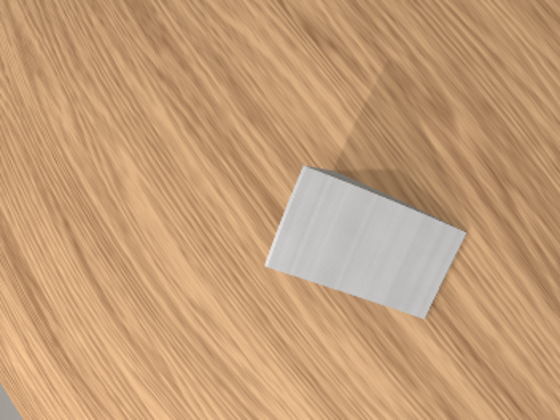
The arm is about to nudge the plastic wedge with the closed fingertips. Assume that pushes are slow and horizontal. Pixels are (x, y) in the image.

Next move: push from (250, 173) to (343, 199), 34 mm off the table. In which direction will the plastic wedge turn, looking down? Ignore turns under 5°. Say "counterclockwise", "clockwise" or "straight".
clockwise
